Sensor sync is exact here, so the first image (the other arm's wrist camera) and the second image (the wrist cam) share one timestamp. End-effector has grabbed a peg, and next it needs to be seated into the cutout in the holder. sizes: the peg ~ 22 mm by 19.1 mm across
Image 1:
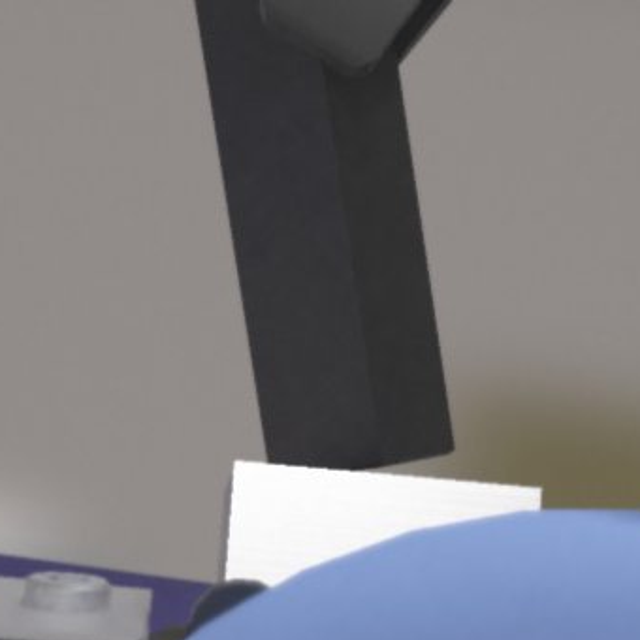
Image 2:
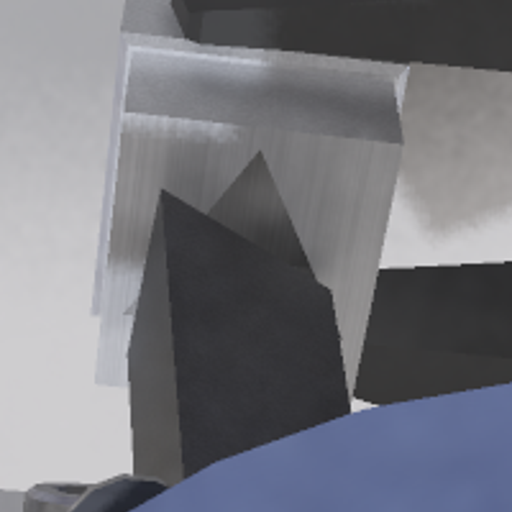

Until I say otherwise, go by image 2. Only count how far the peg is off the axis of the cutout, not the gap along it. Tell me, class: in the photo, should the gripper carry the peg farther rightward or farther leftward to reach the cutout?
It should carry it farther rightward.
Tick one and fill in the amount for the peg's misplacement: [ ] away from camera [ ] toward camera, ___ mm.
Toward camera, 0.8 mm
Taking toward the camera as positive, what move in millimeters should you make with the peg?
-0.8 mm
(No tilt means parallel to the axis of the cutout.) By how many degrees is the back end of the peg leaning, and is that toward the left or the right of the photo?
5°, toward the right.
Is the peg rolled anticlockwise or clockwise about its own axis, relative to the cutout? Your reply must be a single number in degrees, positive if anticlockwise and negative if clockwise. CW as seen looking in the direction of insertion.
+27
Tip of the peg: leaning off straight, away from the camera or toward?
Toward
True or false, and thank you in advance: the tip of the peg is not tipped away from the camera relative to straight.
True
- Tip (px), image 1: x=369, y=468
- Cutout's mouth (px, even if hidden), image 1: x=368, y=490
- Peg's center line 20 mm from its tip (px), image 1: x=342, y=290
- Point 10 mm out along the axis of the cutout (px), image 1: x=375, y=400
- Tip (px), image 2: x=206, y=276
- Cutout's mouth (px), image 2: x=241, y=270
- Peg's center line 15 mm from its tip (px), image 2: x=216, y=384
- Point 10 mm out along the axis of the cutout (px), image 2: x=241, y=318
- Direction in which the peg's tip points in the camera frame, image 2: [-0.03, -0.76, 0.65]
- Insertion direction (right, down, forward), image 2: [0.07, -0.57, 0.82]
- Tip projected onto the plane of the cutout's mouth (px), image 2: x=206, y=262
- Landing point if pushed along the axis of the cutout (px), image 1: x=367, y=494
